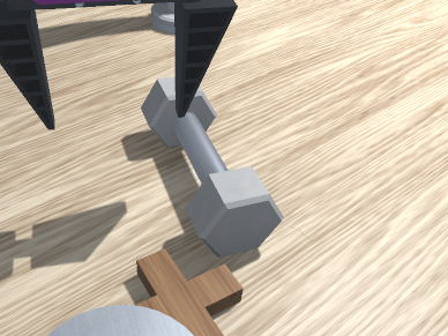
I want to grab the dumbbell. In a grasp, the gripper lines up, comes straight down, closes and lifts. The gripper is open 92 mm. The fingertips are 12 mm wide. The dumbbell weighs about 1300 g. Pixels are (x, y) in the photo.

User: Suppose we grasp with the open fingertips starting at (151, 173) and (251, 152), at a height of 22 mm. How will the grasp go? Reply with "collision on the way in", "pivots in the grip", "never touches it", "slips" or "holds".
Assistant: holds
